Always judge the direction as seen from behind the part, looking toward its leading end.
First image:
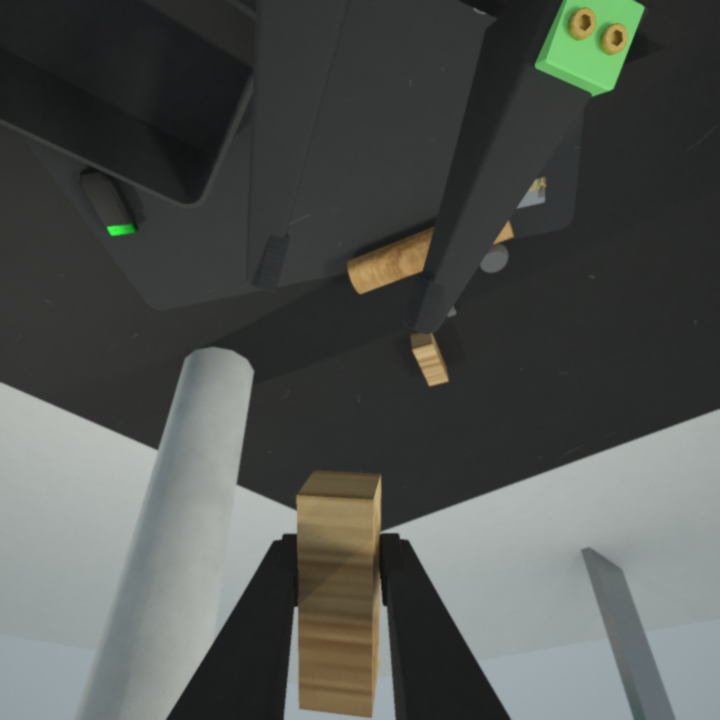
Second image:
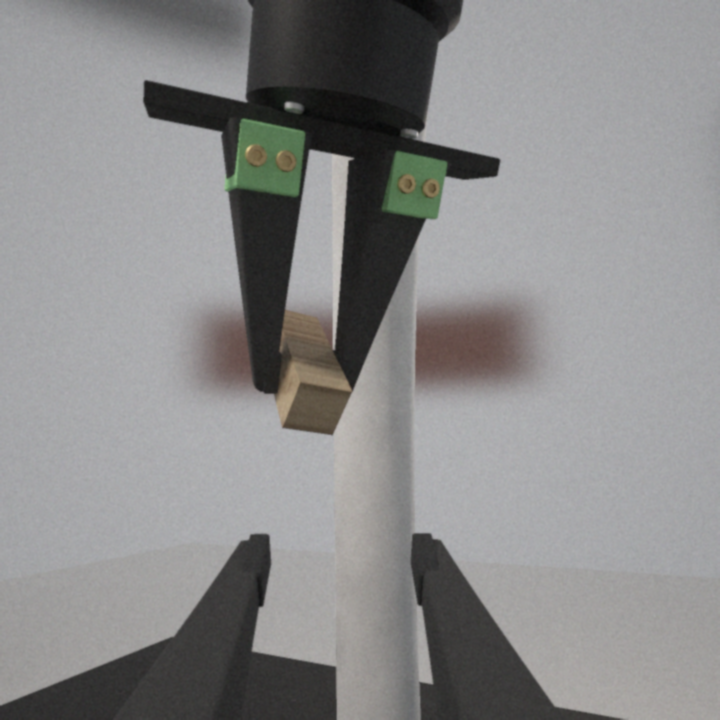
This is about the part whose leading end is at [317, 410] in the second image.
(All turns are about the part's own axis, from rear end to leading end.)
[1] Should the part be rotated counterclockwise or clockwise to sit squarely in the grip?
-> clockwise
